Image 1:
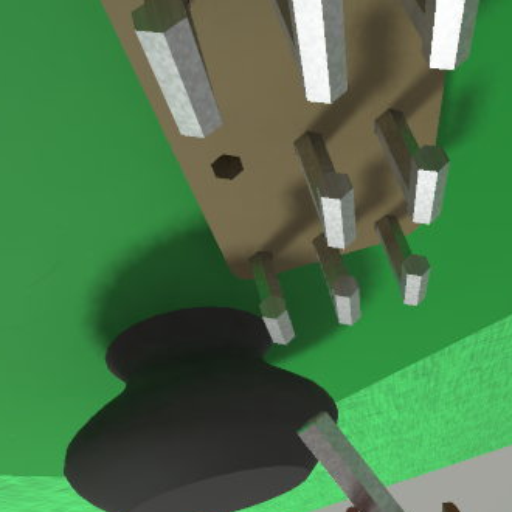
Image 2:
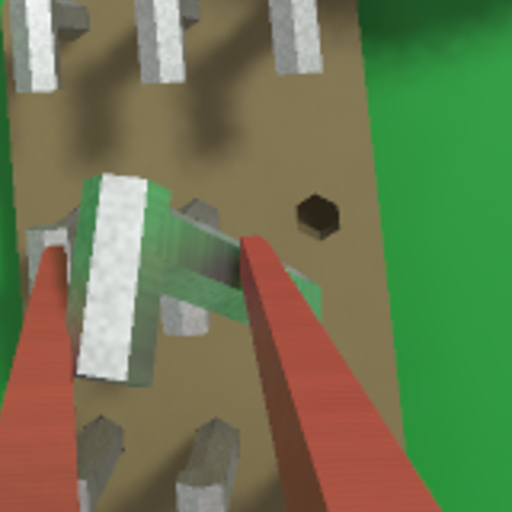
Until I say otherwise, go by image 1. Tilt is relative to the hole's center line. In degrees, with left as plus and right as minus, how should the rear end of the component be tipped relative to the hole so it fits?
+22°
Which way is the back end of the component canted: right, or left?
It's canted right.
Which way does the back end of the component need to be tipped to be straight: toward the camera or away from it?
The back end needs to be tipped toward the camera.
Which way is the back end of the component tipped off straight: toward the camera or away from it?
The back end is tipped away from the camera.
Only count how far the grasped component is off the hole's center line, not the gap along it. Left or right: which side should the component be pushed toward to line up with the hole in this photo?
left
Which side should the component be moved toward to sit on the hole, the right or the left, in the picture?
left
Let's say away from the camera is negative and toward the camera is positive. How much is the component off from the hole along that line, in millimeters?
-1.1 mm
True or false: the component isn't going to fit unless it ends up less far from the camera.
True
